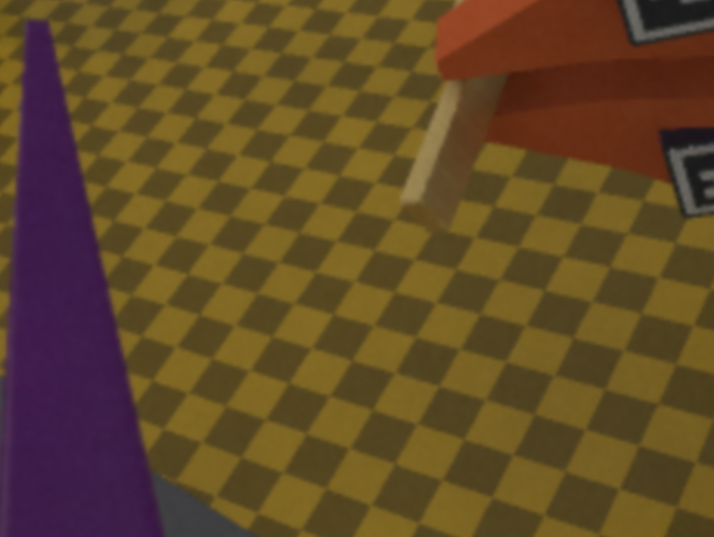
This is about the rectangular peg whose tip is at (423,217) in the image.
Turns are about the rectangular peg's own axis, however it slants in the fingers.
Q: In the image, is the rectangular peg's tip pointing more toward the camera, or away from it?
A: toward

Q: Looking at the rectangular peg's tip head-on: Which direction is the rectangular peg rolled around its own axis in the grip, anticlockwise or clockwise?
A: anticlockwise

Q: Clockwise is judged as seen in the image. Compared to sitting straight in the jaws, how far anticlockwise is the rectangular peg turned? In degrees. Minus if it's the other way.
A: +17

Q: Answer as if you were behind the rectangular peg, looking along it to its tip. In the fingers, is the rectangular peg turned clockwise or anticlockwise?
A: clockwise

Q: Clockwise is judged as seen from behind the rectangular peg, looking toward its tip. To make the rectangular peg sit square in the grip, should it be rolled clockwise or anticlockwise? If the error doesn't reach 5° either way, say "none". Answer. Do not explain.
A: anticlockwise
